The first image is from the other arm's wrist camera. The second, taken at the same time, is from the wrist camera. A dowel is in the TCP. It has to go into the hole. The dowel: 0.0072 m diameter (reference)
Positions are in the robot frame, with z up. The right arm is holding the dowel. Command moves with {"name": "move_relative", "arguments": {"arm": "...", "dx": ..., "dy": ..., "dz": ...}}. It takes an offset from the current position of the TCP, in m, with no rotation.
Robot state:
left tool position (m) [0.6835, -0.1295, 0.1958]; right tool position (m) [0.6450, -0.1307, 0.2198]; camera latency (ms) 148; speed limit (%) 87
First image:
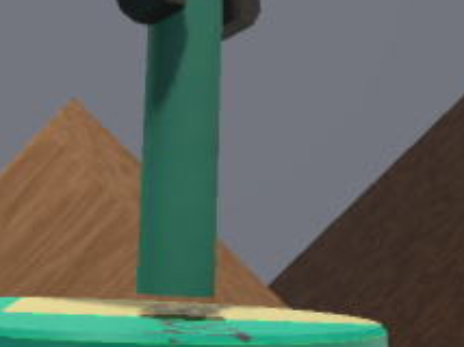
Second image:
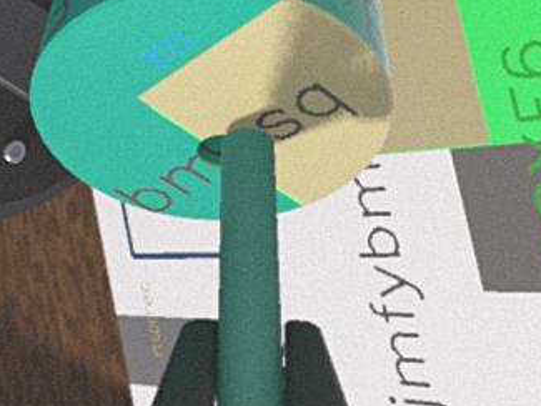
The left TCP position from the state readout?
[0.6835, -0.1295, 0.1958]
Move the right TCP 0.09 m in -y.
{"name": "move_relative", "arguments": {"arm": "right", "dx": 0.0000, "dy": -0.0900, "dz": 0.0000}}
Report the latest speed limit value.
87%
